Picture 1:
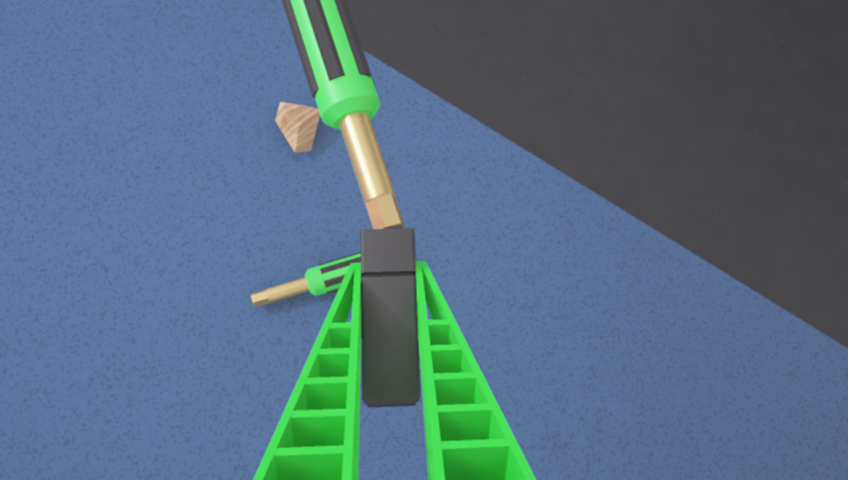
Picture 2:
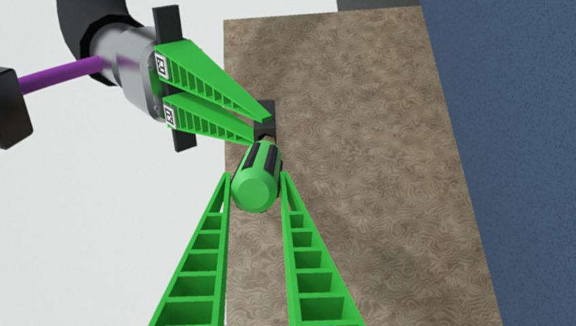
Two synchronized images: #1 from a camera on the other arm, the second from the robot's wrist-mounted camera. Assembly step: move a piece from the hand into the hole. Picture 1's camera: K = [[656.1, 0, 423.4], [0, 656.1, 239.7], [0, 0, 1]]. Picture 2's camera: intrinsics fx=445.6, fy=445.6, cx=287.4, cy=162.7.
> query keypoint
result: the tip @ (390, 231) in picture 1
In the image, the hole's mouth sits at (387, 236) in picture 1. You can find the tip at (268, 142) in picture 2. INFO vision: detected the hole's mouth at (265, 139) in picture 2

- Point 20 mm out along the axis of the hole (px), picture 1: (386, 171)
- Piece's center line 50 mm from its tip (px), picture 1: (341, 81)
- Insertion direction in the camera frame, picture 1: [0.04, 0.95, -0.31]
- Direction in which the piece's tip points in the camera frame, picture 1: [0.31, 0.92, -0.23]
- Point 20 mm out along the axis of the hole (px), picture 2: (265, 156)
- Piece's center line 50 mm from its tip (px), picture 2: (262, 162)
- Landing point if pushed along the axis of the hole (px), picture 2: (268, 141)
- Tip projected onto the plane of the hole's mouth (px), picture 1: (390, 238)
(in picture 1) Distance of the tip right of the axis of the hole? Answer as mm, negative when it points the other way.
1.0
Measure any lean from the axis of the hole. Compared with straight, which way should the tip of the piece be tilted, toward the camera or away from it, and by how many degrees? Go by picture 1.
Toward the camera, 3°
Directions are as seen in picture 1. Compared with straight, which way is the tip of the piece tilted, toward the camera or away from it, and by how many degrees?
Away from the camera, 3°
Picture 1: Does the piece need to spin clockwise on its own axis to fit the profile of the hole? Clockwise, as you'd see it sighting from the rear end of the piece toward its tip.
Yes
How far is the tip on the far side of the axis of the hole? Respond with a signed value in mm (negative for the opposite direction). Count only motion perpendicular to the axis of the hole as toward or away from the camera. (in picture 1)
1.9
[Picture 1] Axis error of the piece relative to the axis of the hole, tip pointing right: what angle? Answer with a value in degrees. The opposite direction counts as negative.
16
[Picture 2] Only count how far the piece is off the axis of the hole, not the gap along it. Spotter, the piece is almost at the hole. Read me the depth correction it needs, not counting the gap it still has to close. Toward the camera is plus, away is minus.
+0.9 mm
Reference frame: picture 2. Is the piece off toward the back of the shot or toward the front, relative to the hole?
Toward the back
